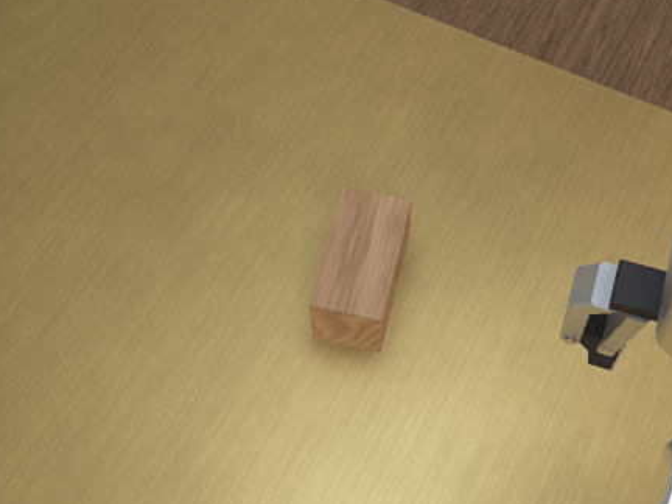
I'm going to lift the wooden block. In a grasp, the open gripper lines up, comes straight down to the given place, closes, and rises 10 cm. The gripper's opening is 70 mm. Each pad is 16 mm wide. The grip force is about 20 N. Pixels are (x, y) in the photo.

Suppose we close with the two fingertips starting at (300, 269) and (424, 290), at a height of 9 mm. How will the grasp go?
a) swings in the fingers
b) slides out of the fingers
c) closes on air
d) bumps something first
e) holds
e
